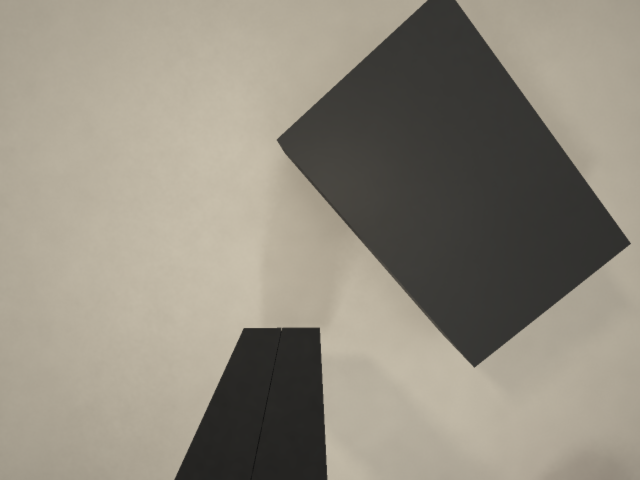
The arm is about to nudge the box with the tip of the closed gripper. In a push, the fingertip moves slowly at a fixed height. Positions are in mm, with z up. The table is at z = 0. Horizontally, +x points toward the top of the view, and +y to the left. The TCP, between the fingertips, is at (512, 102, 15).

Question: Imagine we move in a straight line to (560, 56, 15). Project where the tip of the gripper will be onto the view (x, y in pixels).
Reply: (423, 215)

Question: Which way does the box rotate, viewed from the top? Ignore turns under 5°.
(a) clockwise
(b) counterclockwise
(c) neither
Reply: c
